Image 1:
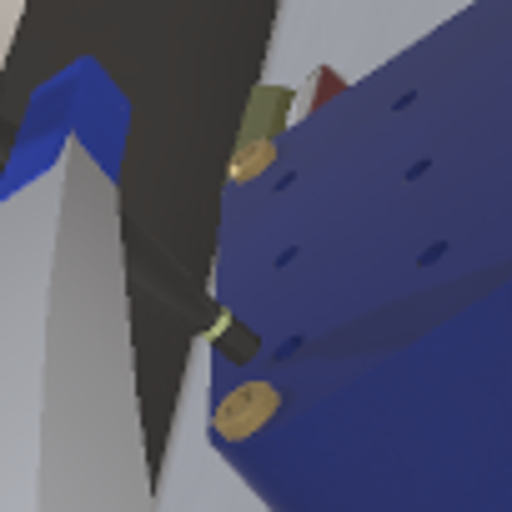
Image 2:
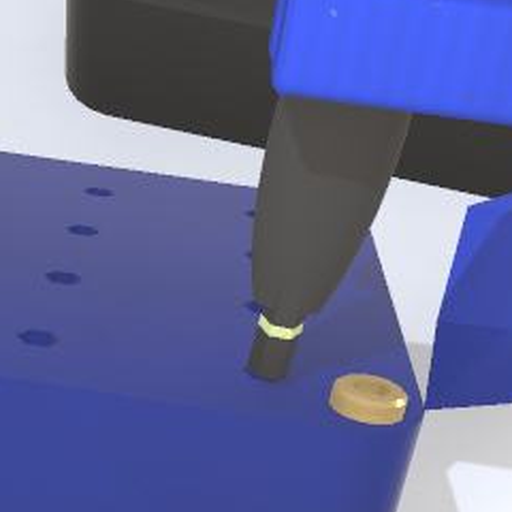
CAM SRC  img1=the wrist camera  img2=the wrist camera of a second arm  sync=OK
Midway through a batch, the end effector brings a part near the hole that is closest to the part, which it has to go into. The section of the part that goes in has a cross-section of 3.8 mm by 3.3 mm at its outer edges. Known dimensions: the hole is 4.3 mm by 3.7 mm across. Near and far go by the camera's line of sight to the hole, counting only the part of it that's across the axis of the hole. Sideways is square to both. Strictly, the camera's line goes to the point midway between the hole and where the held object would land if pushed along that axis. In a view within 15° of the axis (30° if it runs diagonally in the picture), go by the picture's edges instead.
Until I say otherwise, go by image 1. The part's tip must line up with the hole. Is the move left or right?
right

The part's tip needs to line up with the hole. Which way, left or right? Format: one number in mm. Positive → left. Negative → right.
-3

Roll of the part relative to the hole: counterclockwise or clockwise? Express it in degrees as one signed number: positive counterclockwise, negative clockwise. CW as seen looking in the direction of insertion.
0.0

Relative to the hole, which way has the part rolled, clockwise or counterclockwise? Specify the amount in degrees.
0.0 degrees

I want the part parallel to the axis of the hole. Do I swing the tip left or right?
left

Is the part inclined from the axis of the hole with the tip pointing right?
yes

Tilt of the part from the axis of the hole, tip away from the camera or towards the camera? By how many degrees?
away, 0.2 degrees
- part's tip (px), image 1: (249, 352)
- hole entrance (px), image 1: (287, 348)
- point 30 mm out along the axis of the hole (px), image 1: (103, 124)
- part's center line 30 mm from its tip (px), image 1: (28, 164)
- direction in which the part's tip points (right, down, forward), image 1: [0.69, 0.68, 0.25]
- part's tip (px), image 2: (267, 369)
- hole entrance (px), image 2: (264, 372)
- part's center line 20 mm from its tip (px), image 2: (329, 161)
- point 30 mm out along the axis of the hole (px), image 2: (335, 36)
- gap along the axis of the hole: 2 mm
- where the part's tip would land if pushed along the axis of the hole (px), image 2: (263, 387)
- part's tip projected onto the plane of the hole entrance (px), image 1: (260, 365)
